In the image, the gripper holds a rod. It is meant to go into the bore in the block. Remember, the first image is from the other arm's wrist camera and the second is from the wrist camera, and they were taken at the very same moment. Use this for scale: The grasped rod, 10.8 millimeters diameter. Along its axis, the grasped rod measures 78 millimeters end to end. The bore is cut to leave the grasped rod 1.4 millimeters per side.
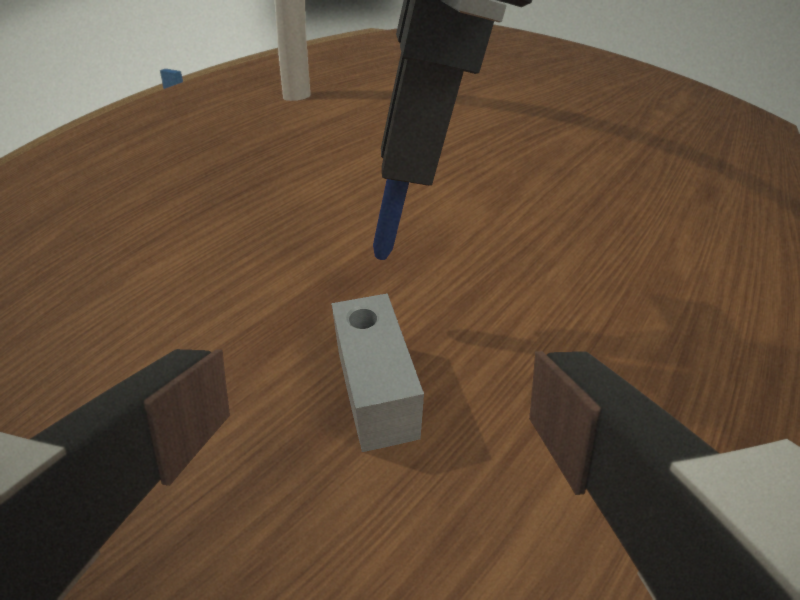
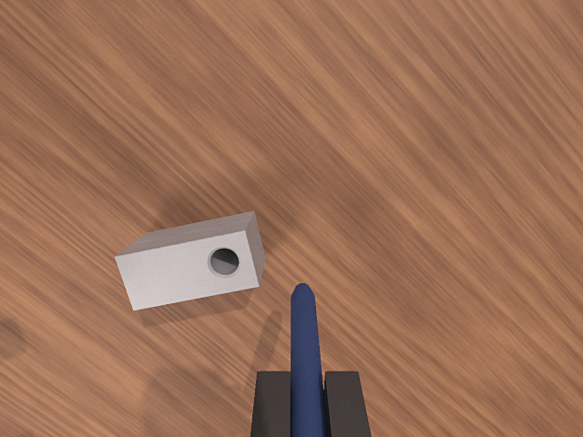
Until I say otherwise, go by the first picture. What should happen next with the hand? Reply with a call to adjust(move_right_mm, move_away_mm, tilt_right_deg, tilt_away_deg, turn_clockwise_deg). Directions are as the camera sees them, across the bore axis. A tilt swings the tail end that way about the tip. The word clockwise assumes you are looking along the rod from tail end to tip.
adjust(-10.7, -36.5, -12, 0, 0)

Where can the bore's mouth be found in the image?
[362, 316]

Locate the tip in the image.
[380, 256]

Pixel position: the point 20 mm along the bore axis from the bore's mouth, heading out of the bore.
[360, 285]

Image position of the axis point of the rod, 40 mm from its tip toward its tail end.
[395, 190]

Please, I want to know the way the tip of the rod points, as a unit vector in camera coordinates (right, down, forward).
[-0.20, 0.72, 0.66]

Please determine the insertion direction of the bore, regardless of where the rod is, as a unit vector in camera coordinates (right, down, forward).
[0.00, 0.73, 0.69]

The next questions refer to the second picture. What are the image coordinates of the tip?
[302, 289]

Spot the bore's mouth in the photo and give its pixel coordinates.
[224, 262]

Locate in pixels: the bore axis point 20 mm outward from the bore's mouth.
[215, 280]

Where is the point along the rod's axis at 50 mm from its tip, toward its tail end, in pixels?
[306, 382]

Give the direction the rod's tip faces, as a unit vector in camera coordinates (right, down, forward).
[0.00, -0.44, 0.90]

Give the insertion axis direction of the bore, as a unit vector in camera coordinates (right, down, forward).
[0.01, -0.25, 0.97]

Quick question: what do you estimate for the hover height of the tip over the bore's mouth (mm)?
8 mm

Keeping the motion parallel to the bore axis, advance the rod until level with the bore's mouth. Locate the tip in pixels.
[302, 281]

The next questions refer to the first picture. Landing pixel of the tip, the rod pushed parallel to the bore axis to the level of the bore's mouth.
[381, 267]
